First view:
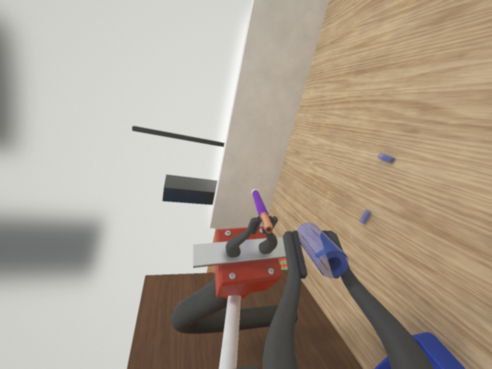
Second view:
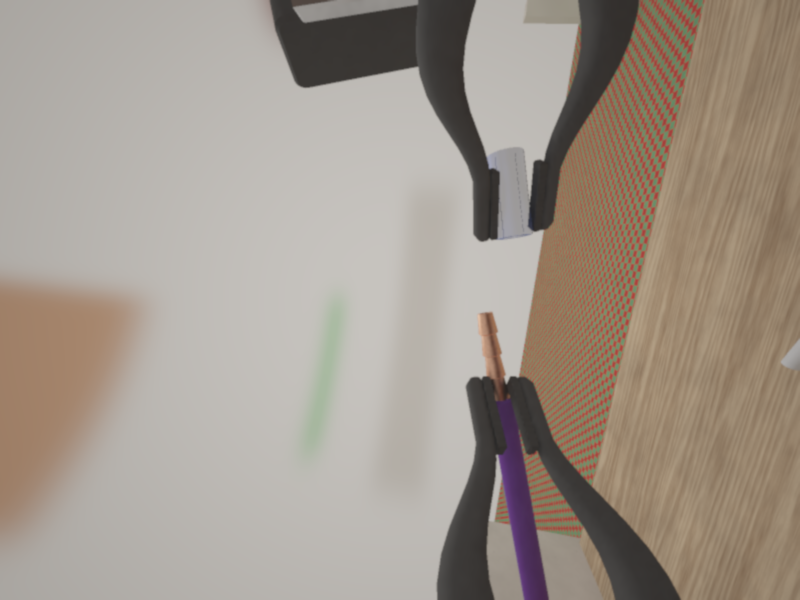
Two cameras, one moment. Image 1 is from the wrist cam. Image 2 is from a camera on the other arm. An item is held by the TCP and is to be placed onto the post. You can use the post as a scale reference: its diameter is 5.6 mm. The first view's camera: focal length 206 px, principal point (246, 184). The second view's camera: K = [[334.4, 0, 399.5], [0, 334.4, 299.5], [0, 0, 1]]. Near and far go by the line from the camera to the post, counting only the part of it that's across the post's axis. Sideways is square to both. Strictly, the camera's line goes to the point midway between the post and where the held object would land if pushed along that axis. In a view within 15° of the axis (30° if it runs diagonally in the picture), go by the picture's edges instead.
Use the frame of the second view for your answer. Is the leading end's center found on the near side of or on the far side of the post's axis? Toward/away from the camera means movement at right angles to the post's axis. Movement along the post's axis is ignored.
Far side
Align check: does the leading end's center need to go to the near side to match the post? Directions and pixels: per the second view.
Yes
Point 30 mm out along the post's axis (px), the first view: (279, 256)
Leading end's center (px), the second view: (513, 237)
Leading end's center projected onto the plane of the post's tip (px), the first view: (295, 218)
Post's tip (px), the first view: (269, 229)
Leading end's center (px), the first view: (307, 233)
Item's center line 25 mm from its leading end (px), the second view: (504, 154)
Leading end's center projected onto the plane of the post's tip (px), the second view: (525, 303)
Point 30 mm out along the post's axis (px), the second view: (466, 210)
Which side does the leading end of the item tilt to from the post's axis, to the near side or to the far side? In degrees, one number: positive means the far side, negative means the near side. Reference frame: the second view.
+1
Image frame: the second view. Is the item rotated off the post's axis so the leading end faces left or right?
Left
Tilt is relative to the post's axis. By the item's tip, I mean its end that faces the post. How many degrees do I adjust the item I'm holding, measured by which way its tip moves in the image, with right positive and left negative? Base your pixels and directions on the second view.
4°
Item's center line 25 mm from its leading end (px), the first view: (333, 264)
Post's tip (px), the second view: (484, 313)
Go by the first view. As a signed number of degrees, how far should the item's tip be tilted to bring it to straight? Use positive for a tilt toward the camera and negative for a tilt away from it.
-4°
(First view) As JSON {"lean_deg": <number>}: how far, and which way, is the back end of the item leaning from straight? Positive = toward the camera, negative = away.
{"lean_deg": -4}
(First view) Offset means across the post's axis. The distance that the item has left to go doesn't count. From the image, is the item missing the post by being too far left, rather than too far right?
No
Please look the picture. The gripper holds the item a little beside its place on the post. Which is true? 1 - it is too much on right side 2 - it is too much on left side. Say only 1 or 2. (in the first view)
1
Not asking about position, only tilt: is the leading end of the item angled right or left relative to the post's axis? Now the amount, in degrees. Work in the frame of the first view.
Left, 1 deg
